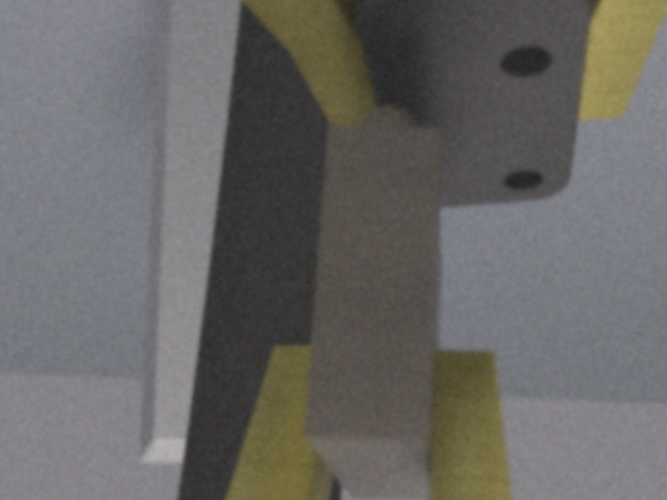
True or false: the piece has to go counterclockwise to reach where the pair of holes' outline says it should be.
True.
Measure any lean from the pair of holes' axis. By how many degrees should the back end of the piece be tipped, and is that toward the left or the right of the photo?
5°, toward the right.
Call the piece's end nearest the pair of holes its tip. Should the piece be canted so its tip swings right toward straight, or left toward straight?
Left
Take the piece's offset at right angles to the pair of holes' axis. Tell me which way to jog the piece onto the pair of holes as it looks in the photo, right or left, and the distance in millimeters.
Right, 21 millimeters
